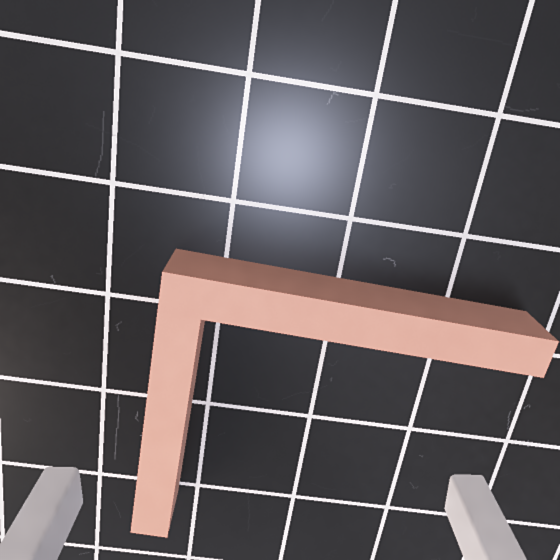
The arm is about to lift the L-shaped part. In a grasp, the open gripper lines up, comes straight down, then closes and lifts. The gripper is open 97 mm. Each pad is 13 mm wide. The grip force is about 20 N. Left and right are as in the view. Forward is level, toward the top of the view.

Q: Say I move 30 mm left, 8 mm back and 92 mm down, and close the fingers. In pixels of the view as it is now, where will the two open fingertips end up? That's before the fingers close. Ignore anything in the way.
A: (88, 348) and (313, 353)

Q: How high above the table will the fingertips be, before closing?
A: 13 mm

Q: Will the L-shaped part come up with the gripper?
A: Yes
